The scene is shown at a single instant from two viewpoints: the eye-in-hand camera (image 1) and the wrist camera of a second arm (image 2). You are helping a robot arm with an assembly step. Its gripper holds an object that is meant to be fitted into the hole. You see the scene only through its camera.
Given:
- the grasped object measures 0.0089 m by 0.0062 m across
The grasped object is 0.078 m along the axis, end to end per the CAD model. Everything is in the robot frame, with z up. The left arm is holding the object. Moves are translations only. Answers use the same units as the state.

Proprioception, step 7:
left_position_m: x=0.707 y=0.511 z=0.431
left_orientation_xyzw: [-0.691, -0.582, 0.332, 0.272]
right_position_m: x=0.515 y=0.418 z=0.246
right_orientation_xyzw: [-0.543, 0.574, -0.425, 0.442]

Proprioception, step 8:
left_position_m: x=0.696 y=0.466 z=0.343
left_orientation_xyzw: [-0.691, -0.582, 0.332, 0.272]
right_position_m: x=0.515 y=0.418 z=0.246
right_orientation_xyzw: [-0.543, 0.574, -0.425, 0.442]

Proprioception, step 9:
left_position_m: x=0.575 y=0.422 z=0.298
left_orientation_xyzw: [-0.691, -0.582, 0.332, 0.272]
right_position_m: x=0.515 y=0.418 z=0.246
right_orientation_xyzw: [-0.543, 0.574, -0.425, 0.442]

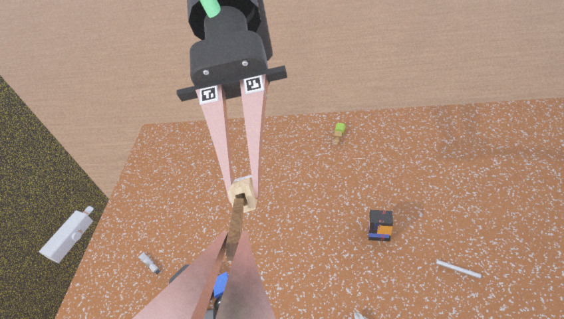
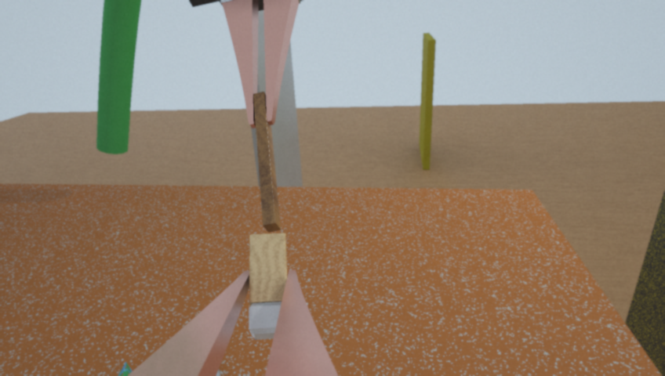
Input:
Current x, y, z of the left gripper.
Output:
x=0.575 y=0.422 z=0.298
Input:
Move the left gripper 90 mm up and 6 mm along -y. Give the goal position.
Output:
x=0.575 y=0.416 z=0.388
